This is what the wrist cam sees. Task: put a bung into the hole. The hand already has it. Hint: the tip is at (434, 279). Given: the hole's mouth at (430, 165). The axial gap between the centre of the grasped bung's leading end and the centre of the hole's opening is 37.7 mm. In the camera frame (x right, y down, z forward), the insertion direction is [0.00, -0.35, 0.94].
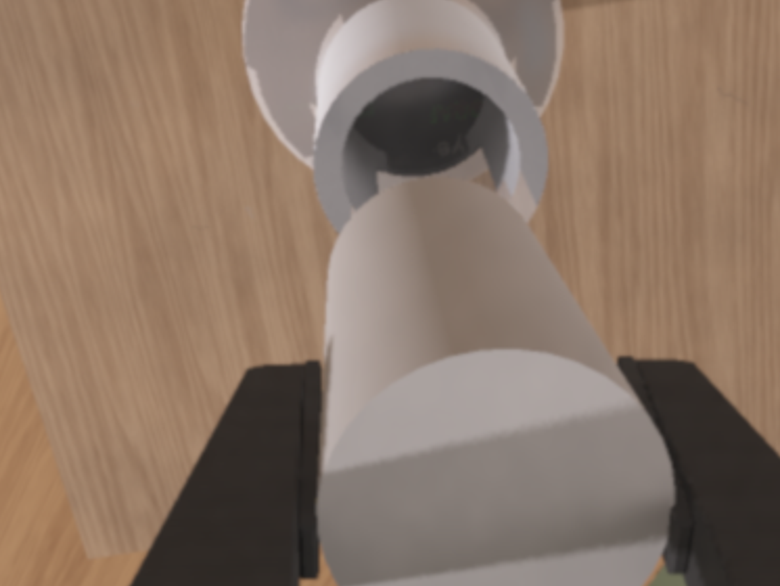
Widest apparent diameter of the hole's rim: 179 px
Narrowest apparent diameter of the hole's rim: 170 px
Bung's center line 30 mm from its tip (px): (476, 437)
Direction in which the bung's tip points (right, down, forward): [-0.03, -0.34, 0.94]
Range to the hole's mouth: 15.0 cm
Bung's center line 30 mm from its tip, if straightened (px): (464, 442)
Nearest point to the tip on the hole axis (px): (456, 284)
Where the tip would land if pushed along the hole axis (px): (413, 161)

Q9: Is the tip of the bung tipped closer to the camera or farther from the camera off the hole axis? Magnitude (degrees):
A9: 0°

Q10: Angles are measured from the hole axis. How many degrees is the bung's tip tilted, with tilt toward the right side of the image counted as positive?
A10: -2°

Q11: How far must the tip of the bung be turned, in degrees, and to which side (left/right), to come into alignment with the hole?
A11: 2 degrees, right

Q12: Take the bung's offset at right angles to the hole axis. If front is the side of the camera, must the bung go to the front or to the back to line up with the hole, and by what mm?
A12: To the back, 0.9 mm.

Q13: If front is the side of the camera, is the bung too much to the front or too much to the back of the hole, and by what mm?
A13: Too much to the front, 0.9 mm.
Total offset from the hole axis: 2.1 mm
